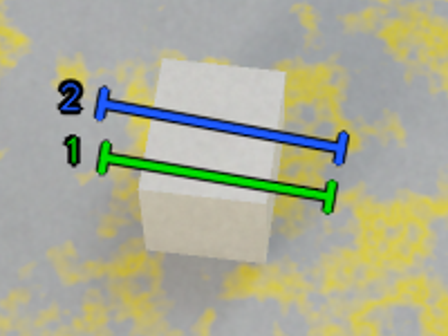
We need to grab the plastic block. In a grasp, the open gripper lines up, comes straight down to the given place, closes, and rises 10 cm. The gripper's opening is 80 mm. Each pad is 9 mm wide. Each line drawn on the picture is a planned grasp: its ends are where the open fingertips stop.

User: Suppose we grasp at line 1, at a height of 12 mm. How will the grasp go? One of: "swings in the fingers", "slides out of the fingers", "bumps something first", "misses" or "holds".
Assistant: holds
